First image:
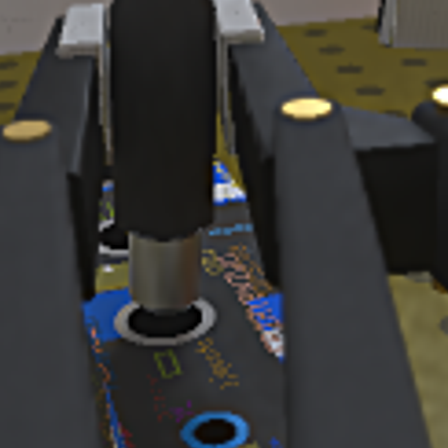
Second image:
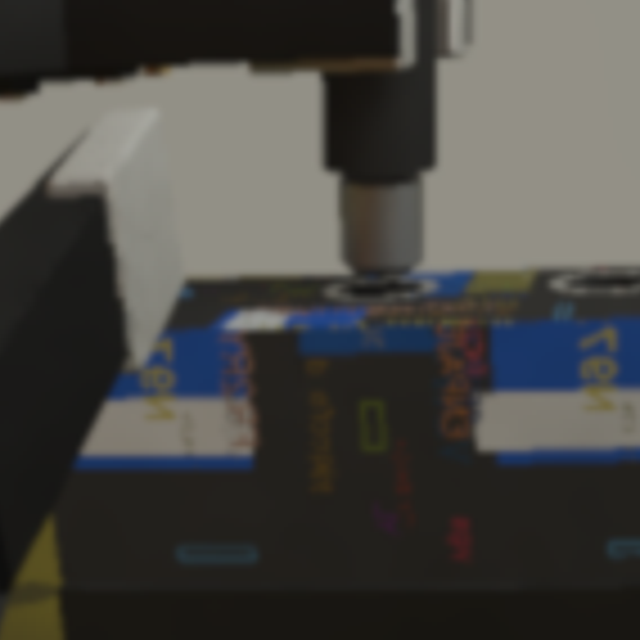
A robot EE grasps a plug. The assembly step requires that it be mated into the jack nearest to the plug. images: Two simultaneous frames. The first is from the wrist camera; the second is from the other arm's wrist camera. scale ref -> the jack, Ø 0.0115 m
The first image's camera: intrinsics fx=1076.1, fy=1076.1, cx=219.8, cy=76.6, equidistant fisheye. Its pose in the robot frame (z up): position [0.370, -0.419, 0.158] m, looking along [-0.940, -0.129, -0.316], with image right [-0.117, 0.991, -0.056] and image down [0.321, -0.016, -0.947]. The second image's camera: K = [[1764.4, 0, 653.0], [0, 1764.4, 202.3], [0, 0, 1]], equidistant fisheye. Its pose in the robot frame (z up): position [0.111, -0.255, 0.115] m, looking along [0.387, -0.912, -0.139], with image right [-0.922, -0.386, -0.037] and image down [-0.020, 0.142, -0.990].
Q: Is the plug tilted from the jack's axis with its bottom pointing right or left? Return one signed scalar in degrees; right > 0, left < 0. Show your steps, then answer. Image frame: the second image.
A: Bottom at (382, 270)
20 mm back along its center line: (379, 119)
If it were straight, that would be at (373, 118)
The difference has a component of 6.1 px right
At about 7.74 px/mm, that's 6.1 / 7.74 = 0.8 mm
Its tail end leans asin(0.8 / 20) = 2° that way, so its bottom points left
=> -2

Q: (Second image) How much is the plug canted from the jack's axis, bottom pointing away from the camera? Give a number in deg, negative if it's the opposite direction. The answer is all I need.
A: 5

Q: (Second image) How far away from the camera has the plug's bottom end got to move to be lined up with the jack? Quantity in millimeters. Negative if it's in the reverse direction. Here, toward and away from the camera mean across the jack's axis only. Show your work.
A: The second image: bottom at (382, 270), jack at (380, 288)
The first image: bottom at (165, 302), jack at (164, 318)
Let g be the gap along the axis, d the offset away from the second image's camera, and s the offset to the right in the second image
s ≈ 0.3 mm
In the second image it looks 2.3 mm out along the axis: 0.98 g + 0.18 d = 2.3
In the first image it looks 0.4 mm across the axis (right is positive): -0.94 d - 0.34 s = 0.4
Solving: g = 2.4 mm, d = -0.5 mm
=> 0.5

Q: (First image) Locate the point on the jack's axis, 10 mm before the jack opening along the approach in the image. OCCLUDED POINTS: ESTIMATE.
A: (159, 260)

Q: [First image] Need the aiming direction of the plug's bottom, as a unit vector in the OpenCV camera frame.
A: [0.00, 0.97, 0.25]

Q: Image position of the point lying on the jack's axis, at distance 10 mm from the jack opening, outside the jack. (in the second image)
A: (376, 213)

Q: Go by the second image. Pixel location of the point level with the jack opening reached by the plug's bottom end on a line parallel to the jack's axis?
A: (383, 289)

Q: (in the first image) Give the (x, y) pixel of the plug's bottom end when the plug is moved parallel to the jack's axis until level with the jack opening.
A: (167, 316)

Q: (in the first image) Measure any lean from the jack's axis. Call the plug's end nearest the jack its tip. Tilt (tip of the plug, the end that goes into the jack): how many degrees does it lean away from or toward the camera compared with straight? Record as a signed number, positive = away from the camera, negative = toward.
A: -4°

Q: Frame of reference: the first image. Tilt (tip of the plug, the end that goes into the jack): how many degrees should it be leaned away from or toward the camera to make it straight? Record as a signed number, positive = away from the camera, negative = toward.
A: 4°
